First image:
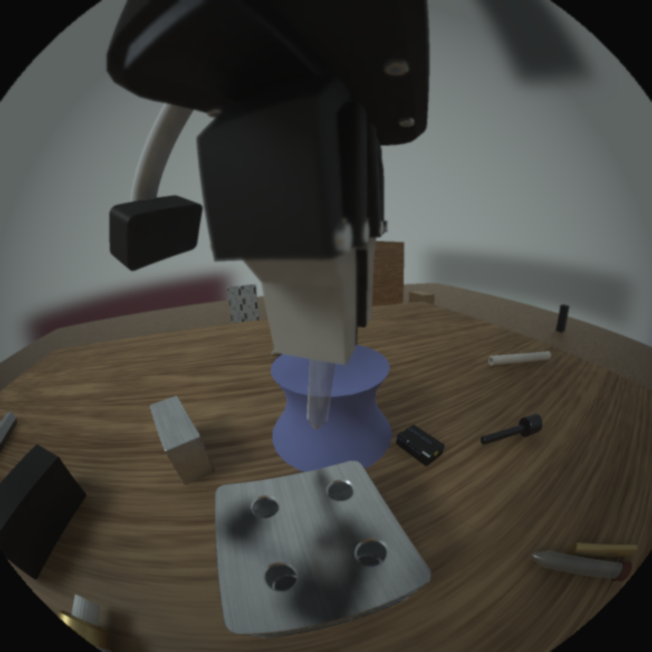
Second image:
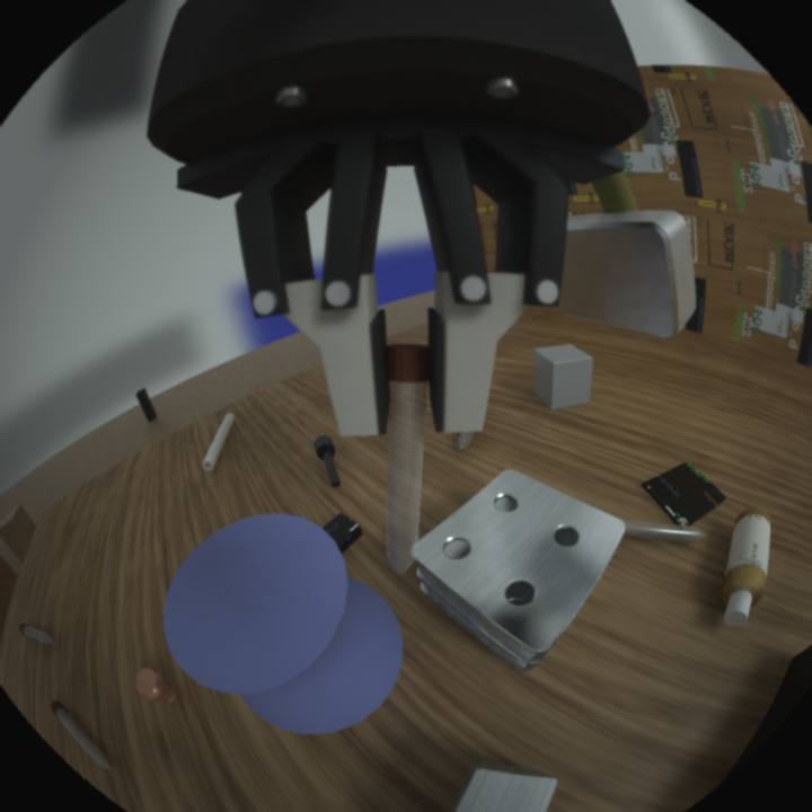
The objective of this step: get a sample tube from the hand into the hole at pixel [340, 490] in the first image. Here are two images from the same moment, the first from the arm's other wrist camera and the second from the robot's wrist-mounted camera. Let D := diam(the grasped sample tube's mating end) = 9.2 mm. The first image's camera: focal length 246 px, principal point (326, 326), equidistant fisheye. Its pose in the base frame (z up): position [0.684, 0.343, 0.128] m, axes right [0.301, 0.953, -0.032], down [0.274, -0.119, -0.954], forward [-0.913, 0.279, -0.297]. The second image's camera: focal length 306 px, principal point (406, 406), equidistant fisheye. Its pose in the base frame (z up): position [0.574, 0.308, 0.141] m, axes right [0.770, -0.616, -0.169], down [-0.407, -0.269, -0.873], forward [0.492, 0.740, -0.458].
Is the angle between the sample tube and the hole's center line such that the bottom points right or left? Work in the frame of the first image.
Left
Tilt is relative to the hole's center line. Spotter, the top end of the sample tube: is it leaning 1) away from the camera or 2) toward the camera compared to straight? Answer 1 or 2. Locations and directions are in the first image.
2
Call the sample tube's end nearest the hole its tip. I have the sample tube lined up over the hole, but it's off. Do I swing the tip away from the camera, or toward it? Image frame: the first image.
Toward the camera.
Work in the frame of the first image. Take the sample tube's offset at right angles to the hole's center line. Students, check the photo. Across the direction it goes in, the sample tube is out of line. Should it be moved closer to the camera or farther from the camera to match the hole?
Closer
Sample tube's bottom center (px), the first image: (316, 427)
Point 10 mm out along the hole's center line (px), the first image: (340, 476)
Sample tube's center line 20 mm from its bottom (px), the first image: (318, 401)
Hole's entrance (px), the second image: (457, 547)
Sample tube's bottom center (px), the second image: (401, 571)
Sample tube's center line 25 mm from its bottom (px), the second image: (403, 513)
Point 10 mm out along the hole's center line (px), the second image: (455, 532)
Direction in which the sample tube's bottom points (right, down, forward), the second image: [-0.03, 0.96, 0.28]
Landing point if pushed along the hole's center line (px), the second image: (409, 592)
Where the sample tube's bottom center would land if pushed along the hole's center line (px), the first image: (318, 450)
